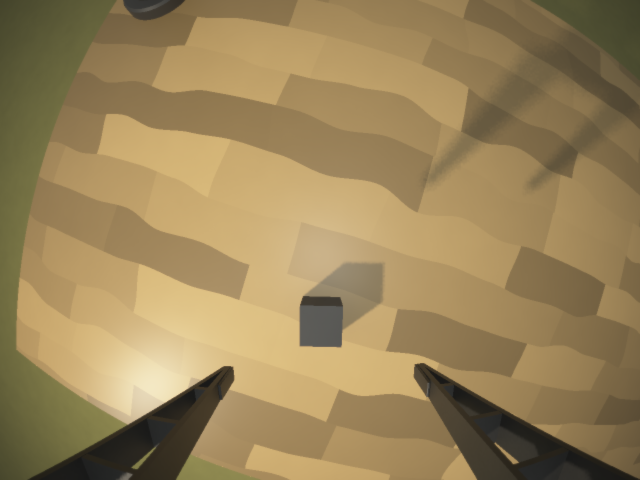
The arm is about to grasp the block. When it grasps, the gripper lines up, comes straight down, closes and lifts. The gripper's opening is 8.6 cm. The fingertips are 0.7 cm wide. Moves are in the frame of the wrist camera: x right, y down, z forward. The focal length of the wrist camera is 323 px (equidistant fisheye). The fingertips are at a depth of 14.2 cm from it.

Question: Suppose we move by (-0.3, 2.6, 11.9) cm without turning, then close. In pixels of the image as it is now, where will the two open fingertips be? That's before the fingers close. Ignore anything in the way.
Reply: (267, 345) and (369, 344)

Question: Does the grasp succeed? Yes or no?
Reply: No
